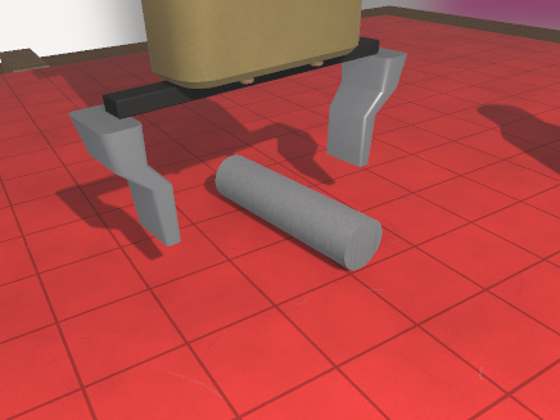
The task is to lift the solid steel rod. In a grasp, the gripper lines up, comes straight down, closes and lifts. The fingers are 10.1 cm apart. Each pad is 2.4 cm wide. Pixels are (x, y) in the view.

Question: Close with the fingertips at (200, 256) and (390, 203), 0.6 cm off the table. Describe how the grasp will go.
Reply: It's held firmly, and lifts cleanly.
